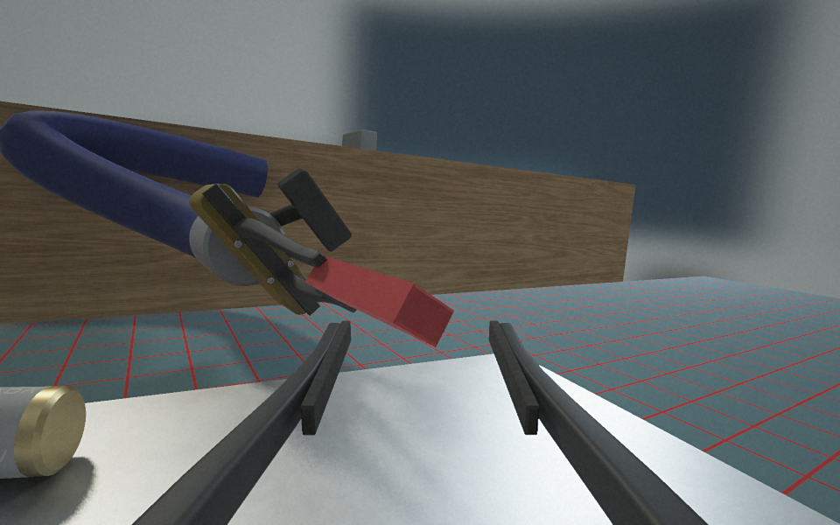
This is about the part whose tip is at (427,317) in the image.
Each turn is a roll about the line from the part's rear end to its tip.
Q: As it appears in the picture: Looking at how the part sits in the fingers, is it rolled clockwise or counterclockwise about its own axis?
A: counterclockwise
